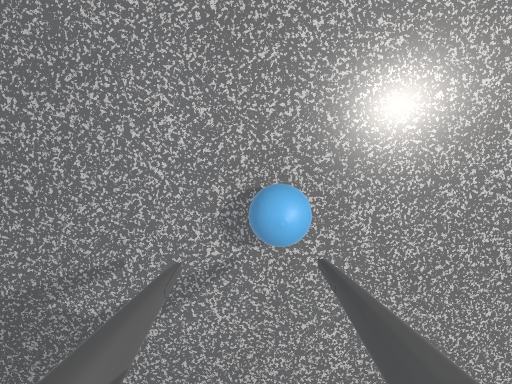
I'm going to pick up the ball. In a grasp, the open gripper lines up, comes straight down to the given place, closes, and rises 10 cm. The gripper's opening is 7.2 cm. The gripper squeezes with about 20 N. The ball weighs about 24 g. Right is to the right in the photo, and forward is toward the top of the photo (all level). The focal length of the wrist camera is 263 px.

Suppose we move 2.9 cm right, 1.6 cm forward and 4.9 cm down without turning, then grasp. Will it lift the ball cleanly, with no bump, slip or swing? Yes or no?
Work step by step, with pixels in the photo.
Open fingertips: [239, 215] and [340, 212]
Their height above the table: 1.3 cm
Way in: clear.
The fingers overlap it by 2.9 cm from their tips.
Width at the pads: 4.2 cm
Once gripped, the pads press on it head-on.
Weight: about 24 g
Center of mass: [279, 214], 0.1 cm horizontally from the middle of where it's gripped
The pads can hold that.
Answer: Yes

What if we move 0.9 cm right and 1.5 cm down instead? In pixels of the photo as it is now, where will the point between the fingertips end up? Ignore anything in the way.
[264, 253]
